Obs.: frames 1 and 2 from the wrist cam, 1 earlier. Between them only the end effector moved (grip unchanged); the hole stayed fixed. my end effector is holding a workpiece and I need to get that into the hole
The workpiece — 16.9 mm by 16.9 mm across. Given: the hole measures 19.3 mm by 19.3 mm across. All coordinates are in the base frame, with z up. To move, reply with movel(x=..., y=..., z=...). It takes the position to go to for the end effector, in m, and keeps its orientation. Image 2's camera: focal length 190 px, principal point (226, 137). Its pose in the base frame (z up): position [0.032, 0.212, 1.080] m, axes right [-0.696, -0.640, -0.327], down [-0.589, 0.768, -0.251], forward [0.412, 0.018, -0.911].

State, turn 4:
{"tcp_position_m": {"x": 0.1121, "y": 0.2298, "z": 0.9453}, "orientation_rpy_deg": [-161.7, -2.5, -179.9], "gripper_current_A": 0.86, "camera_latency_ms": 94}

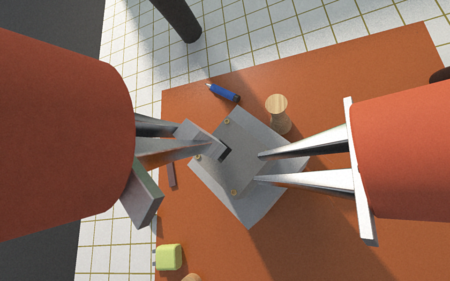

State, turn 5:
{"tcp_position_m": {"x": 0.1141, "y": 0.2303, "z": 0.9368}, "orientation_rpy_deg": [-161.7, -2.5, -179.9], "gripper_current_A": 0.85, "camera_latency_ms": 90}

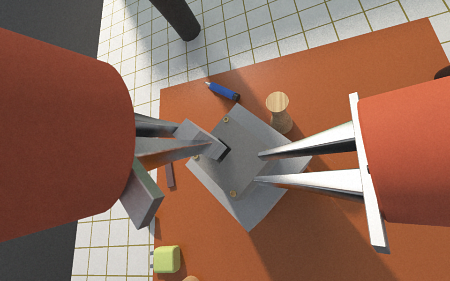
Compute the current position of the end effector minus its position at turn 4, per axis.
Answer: {"x": 0.0020, "y": 0.0005, "z": -0.0085}

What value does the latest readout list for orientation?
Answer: [-161.7, -2.5, -179.9]

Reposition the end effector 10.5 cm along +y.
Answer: movel(x=0.1141, y=0.3353, z=0.9368)
